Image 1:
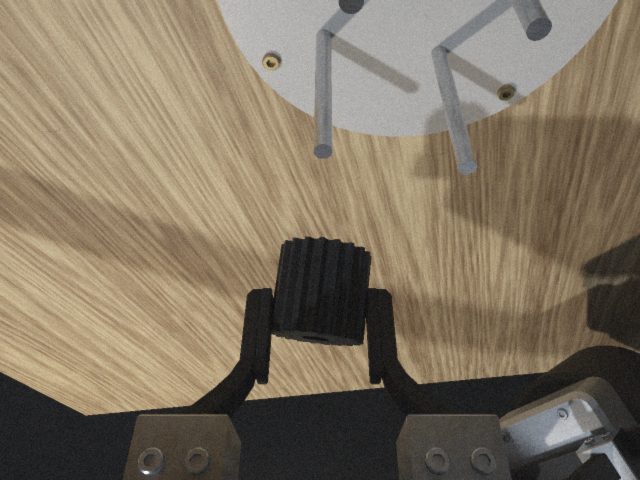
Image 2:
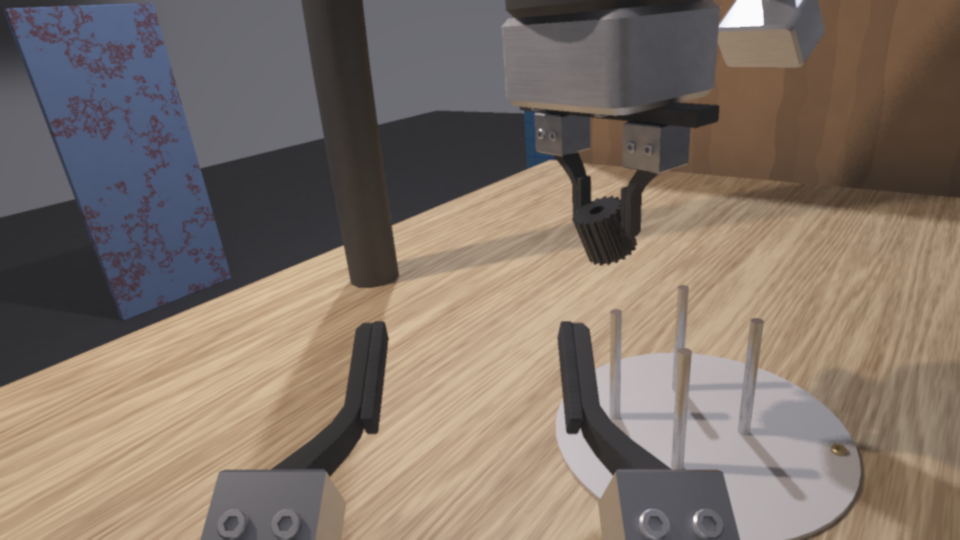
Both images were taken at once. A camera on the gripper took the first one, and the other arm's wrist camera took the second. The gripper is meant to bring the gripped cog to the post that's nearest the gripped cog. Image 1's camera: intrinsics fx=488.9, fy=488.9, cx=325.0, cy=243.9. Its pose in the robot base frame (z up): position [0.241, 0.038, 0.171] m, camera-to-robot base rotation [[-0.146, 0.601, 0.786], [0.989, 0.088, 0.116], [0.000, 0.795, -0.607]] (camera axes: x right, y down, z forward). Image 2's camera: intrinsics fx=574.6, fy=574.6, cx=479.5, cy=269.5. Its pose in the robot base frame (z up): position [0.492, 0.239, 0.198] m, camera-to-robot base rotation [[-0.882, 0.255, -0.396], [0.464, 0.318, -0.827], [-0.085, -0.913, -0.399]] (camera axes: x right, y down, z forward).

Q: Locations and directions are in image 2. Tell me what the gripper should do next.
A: Swing the gripped cog's back end 18 deg right and 10 deg away from the camera, pivoting on its leading end. Move the gripped cog 0.0018 m right and 0.0034 m away from the camera. Then slide it straight on.
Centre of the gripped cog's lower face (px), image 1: (326, 251)
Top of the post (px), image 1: (323, 151)
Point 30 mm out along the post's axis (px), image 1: (322, 234)
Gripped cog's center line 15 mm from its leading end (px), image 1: (319, 311)
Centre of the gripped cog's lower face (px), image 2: (612, 250)
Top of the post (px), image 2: (615, 311)
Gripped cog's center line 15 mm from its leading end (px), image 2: (601, 222)
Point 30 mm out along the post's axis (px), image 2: (616, 252)
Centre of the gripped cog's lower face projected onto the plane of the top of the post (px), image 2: (612, 315)
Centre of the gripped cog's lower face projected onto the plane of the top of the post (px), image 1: (326, 161)

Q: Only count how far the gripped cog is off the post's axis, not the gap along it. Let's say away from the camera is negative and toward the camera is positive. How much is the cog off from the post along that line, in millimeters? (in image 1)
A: -3.7 mm
